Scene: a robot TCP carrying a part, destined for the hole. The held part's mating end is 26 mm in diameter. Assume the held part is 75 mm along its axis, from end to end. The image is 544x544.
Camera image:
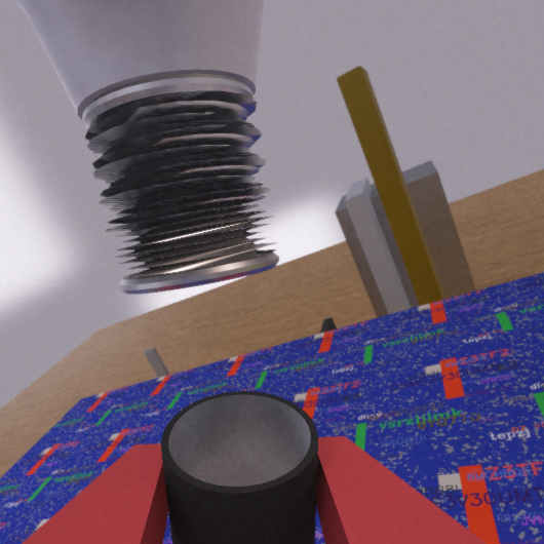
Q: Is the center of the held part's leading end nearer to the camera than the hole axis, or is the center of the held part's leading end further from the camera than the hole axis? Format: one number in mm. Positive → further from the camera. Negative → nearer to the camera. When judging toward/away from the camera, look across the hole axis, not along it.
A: -2.4
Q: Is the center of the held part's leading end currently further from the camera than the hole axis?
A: No
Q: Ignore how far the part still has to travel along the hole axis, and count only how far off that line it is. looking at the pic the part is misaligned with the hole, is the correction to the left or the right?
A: to the right
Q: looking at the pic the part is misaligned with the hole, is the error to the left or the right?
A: to the left
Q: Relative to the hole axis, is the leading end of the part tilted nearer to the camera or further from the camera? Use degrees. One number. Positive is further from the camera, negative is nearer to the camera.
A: -12
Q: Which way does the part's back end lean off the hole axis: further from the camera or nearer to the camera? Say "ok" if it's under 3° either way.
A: Further
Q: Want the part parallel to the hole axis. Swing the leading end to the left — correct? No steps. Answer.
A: Yes
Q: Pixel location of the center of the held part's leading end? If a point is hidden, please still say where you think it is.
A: (201,277)
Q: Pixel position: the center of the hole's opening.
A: (239,433)
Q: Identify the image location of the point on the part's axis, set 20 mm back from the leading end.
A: (177,147)
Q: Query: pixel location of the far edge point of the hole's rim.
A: (235,394)
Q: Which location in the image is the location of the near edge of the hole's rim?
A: (245,486)
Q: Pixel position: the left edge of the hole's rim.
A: (168,439)
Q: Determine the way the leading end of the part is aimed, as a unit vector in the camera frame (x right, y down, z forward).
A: [0.17, 0.97, 0.15]
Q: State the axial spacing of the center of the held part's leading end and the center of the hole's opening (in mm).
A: 31.8 mm
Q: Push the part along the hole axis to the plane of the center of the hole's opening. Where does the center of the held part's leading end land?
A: (213,444)
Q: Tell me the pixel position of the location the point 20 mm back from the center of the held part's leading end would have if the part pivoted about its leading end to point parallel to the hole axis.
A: (192,142)
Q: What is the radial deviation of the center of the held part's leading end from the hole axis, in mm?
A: 5.6 mm
